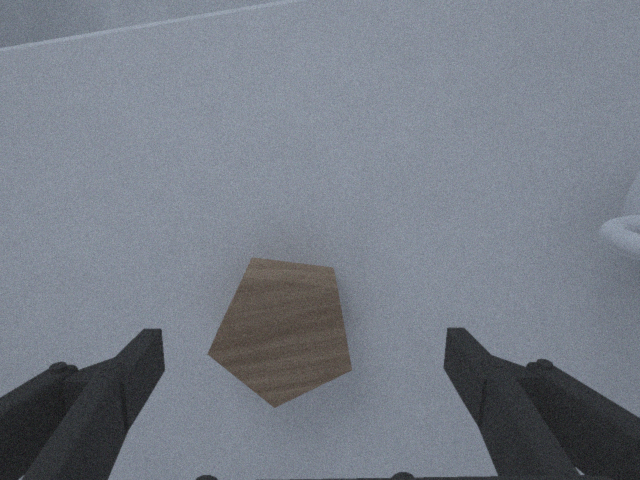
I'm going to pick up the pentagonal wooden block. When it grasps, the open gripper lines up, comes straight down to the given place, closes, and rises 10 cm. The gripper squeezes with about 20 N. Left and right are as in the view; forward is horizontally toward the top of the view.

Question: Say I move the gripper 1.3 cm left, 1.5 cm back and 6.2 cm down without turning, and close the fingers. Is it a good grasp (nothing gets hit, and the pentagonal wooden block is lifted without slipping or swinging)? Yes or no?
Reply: Yes

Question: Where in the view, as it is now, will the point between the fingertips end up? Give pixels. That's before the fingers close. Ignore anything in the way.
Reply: [282, 317]

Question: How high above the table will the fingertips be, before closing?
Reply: 0.7 cm

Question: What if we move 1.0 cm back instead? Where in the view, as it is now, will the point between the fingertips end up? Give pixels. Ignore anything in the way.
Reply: [306, 373]

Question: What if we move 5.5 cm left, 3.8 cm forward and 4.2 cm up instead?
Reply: [91, 301]

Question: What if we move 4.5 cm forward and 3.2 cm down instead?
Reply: [305, 217]

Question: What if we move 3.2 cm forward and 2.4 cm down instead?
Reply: [305, 251]
